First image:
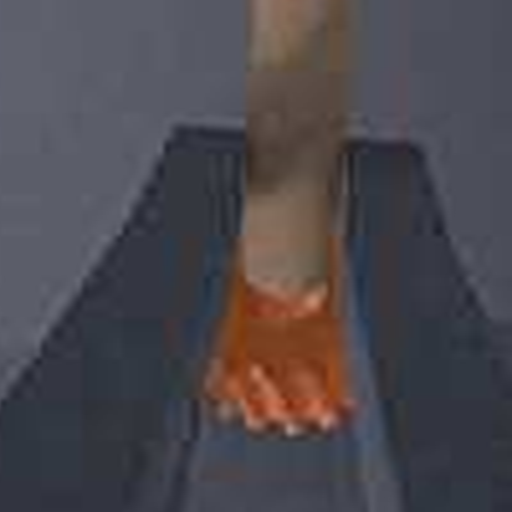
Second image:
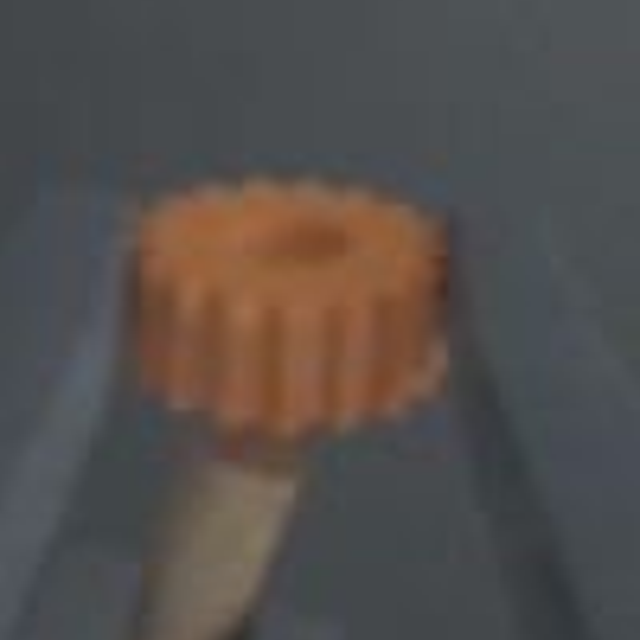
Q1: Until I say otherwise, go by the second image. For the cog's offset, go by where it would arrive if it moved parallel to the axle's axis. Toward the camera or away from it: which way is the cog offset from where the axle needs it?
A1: Away
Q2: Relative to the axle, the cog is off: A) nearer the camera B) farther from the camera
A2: B
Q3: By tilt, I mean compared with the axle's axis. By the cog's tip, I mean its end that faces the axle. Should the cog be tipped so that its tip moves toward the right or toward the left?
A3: Its tip should move toward the left.
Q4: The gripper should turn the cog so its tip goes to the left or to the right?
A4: So the tip goes to the left.
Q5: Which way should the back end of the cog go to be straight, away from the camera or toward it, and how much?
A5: Away from the camera, 6 degrees.
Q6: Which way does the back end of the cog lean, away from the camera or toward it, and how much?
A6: Toward the camera, 6 degrees.
